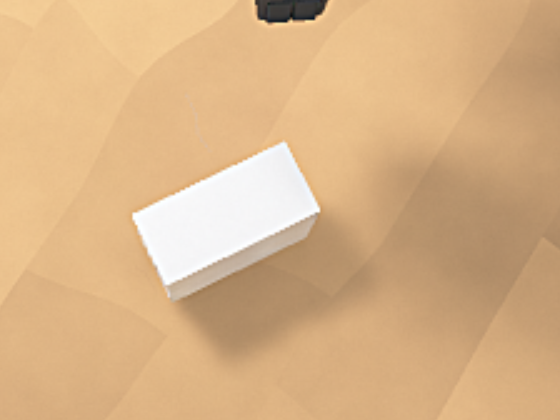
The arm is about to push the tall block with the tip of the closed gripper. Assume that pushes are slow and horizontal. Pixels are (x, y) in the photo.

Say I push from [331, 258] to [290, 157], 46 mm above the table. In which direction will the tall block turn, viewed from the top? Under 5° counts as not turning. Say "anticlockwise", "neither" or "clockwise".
anticlockwise
